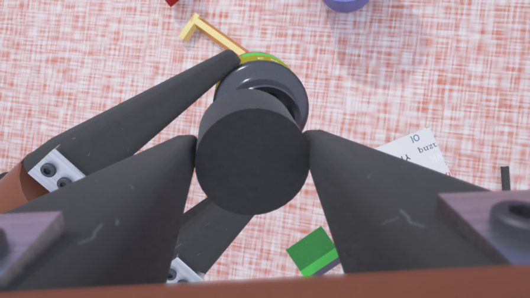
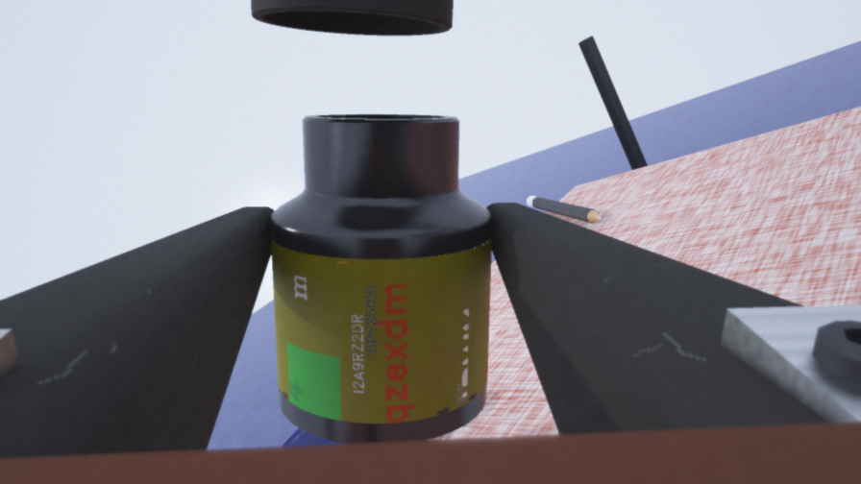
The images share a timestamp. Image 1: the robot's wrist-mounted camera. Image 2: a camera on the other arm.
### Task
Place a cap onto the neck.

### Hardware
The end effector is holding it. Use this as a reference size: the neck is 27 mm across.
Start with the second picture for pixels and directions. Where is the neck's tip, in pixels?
(381, 116)

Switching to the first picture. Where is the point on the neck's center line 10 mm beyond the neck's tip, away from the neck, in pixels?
(267, 130)

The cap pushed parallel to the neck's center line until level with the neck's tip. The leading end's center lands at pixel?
(245, 123)

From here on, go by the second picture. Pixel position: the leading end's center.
(353, 24)

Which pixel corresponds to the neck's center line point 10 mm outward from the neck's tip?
(381, 56)

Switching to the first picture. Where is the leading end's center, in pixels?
(246, 135)

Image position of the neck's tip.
(264, 122)

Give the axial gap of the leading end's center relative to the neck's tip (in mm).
14.4 mm

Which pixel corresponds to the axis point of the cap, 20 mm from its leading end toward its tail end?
(252, 159)

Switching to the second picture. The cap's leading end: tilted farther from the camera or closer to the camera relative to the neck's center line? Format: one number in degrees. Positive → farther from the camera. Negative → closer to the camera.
-1

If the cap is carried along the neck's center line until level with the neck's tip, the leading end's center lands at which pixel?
(355, 117)

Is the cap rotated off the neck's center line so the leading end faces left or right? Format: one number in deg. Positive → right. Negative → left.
-2

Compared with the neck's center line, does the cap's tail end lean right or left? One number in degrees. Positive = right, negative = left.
2

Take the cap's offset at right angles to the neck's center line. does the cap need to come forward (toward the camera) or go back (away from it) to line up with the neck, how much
back, 5.5 mm

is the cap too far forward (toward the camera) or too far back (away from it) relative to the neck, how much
too far forward, 5.5 mm
